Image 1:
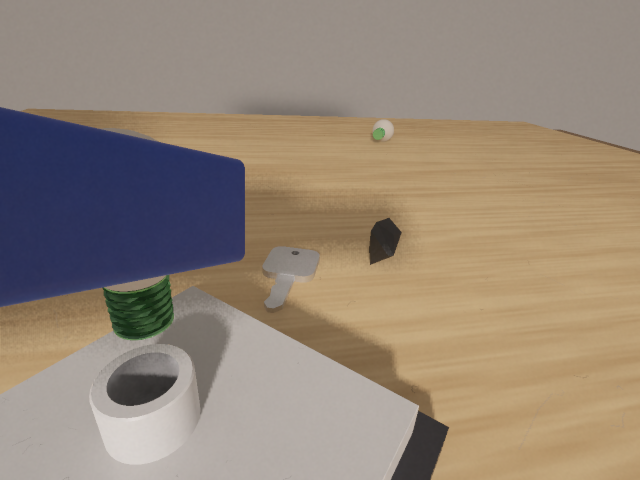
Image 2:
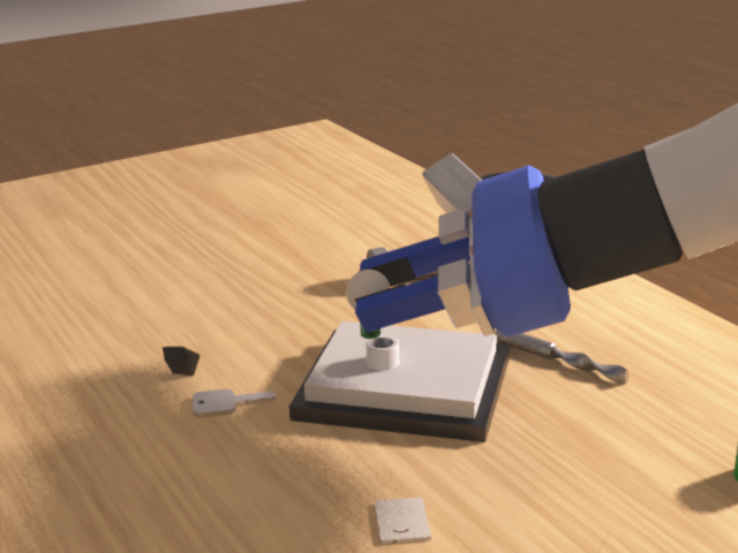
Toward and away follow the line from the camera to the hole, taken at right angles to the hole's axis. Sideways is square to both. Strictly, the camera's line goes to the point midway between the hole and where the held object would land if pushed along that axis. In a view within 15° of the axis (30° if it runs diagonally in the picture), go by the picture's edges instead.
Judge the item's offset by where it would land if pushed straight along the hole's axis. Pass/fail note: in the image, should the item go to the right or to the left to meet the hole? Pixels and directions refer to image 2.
To the right

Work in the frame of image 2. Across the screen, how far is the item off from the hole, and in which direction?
6 mm to the left

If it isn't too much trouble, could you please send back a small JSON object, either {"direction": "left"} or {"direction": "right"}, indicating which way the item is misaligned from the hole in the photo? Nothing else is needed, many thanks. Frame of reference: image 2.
{"direction": "left"}

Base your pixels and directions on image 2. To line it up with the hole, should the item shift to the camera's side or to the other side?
the other side

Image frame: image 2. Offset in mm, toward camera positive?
4 mm

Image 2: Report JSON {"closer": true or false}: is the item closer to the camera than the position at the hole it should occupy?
{"closer": true}
